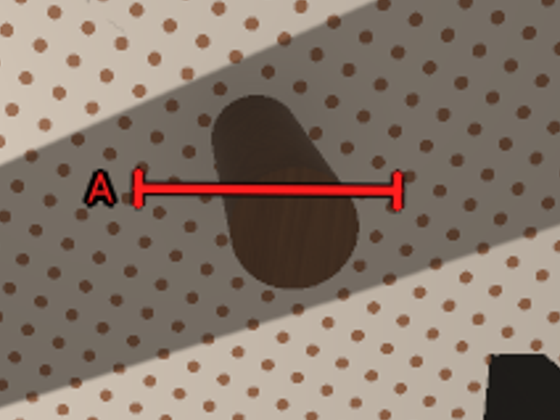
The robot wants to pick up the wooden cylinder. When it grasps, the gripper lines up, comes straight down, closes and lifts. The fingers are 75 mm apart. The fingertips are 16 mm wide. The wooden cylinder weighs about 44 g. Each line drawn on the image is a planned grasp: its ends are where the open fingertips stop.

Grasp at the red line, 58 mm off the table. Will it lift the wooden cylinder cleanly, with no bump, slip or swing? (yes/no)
yes
